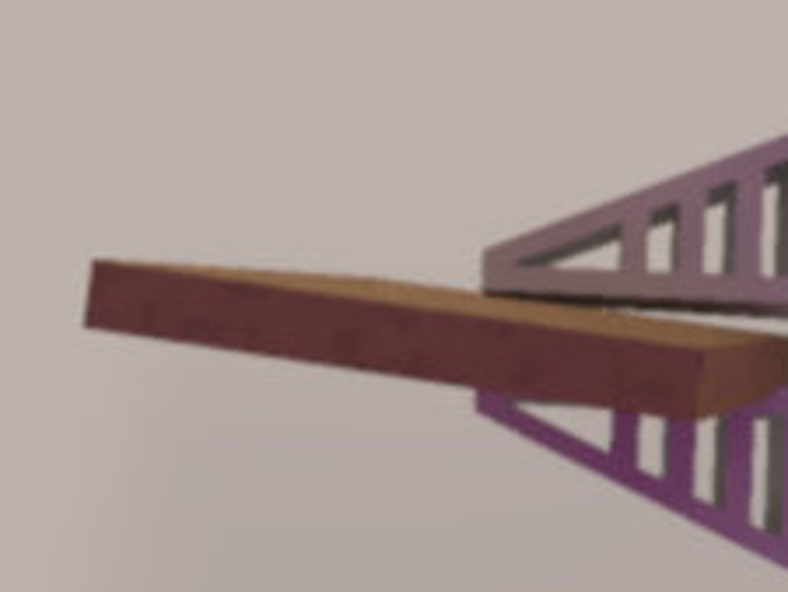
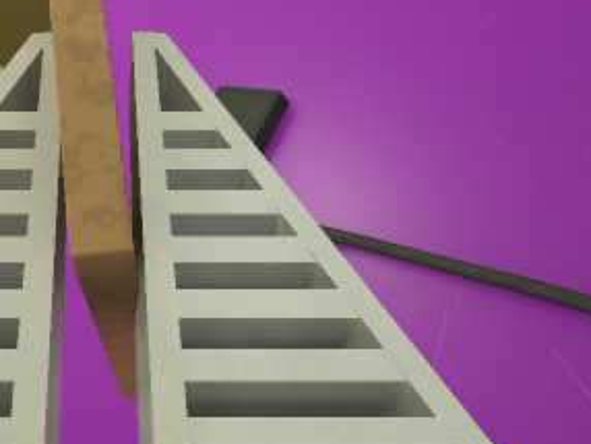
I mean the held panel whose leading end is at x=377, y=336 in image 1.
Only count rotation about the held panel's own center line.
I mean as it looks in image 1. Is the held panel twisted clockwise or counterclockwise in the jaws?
Clockwise
